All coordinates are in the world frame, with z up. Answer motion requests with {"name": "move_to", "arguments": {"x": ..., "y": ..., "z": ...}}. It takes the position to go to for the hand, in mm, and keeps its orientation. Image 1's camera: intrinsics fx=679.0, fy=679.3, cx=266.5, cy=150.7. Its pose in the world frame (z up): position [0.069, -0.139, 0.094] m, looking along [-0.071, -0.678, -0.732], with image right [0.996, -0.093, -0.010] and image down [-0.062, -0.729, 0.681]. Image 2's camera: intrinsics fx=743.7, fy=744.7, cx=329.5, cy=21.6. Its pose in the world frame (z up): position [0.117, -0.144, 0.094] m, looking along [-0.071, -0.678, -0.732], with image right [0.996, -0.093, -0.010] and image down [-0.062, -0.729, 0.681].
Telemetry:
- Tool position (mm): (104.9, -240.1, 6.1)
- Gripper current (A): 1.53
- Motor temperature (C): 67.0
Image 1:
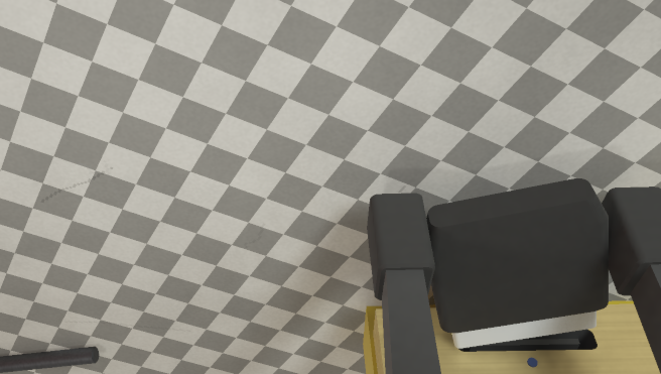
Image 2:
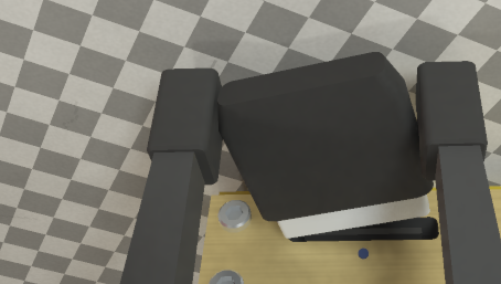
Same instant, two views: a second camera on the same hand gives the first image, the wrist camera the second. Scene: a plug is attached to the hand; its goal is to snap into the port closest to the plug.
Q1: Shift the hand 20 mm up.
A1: {"name": "move_to", "arguments": {"x": 104.9, "y": -240.1, "z": 26.1}}
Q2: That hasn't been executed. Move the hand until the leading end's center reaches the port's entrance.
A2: {"name": "move_to", "arguments": {"x": 106.0, "y": -243.7, "z": 6.1}}
